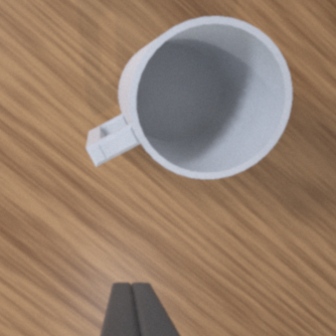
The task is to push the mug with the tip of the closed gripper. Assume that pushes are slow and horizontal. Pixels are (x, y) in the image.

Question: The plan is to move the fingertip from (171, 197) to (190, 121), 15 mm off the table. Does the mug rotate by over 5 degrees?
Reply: Yes.
